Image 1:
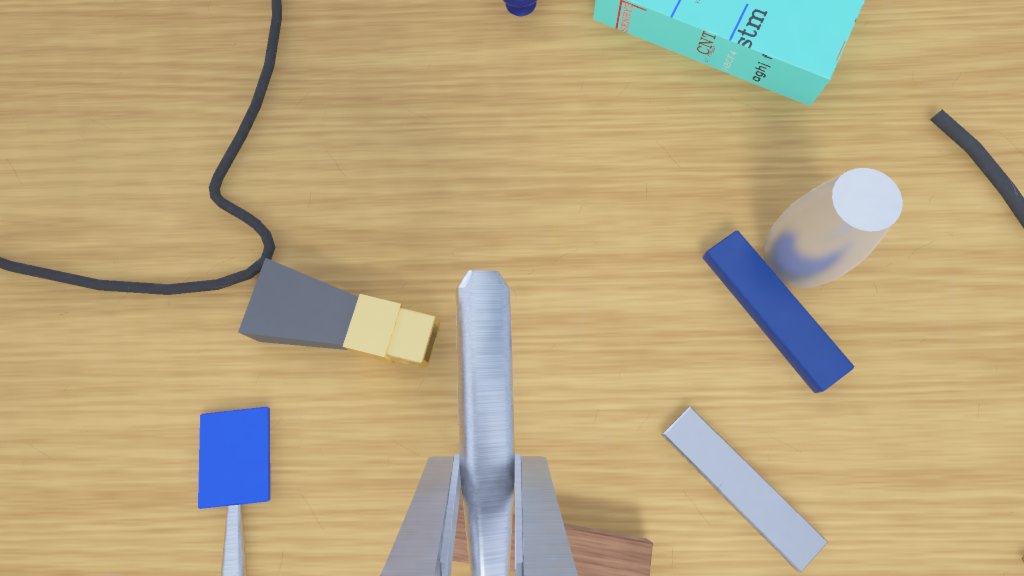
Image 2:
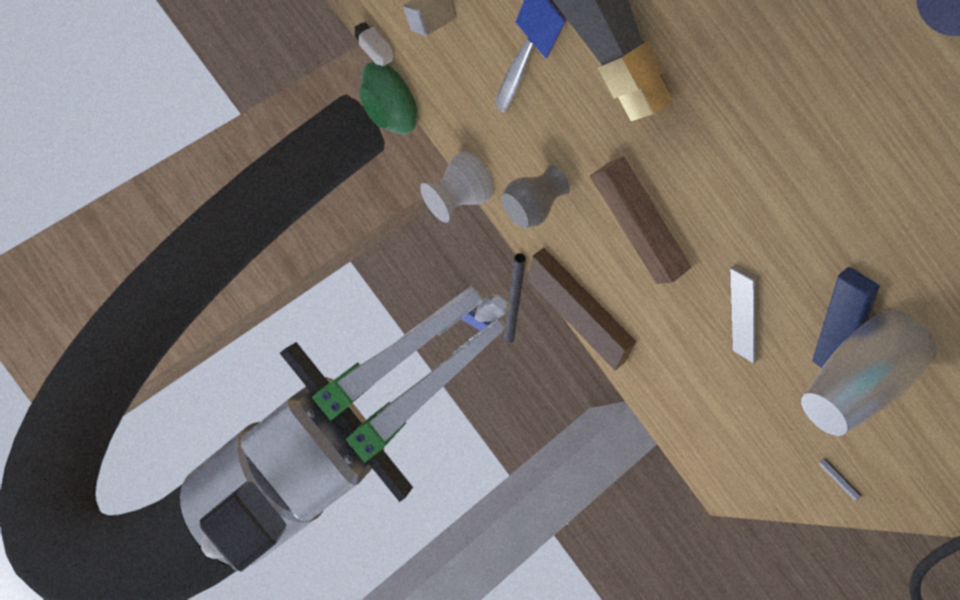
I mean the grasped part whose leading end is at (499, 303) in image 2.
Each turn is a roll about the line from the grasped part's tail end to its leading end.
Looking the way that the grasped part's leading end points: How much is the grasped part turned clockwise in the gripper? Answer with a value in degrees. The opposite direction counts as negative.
20.1
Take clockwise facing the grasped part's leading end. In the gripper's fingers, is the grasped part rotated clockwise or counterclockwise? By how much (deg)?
Counterclockwise, 20.1°
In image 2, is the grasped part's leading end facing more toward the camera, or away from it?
Toward
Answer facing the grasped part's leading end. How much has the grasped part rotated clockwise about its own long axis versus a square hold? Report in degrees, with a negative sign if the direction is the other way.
-20.1
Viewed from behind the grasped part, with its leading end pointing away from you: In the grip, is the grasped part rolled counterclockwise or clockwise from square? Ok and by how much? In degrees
Clockwise, 20.1°
